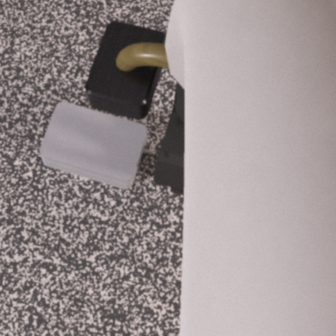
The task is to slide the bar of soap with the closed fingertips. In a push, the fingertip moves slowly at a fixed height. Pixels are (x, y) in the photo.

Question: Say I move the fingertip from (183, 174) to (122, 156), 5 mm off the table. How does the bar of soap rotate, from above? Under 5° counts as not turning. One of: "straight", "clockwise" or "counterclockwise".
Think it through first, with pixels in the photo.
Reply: In the photo, it goes mostly left.
The center of mass is at (94, 145).
The push's line passes through the center of mass.
Pushing left, through the center of mass, slides it with almost no turn.
Answer: straight
